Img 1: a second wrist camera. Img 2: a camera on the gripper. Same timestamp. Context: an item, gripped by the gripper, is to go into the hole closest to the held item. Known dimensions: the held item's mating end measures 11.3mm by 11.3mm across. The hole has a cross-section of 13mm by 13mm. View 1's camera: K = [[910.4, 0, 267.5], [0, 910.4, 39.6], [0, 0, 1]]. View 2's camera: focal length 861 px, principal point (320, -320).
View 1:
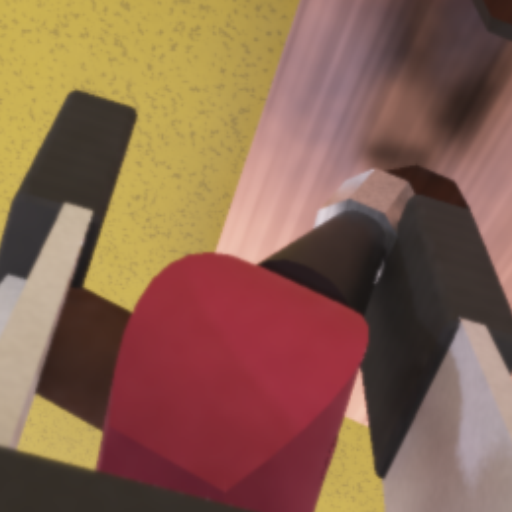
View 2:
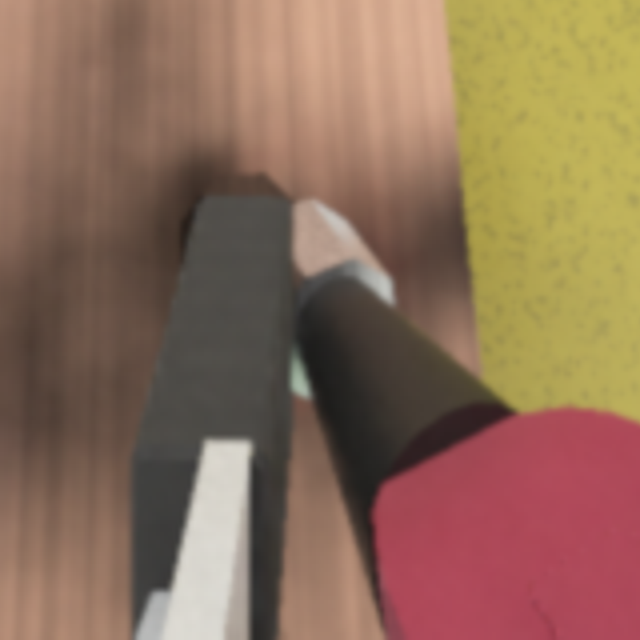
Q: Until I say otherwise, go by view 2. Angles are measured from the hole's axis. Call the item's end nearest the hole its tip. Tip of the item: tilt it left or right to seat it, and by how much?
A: Right by 13°

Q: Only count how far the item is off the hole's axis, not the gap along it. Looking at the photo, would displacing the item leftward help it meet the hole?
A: Yes

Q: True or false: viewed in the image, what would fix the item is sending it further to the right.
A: False

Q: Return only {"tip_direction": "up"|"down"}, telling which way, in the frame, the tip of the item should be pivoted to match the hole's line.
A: {"tip_direction": "down"}

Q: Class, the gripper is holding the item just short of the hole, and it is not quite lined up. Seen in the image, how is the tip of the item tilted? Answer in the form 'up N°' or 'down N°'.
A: up 17°
